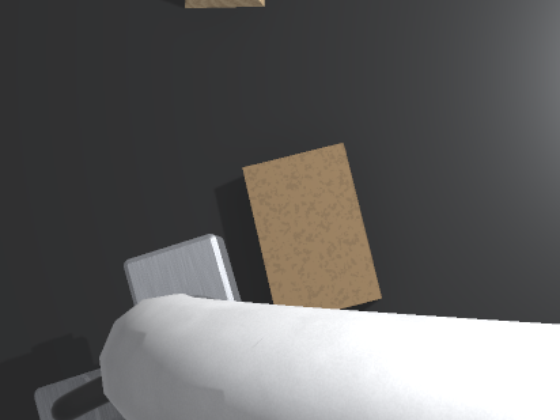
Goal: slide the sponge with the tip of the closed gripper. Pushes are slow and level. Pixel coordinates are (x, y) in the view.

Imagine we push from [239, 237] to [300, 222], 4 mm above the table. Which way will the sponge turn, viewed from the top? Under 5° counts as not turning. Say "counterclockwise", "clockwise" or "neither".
clockwise
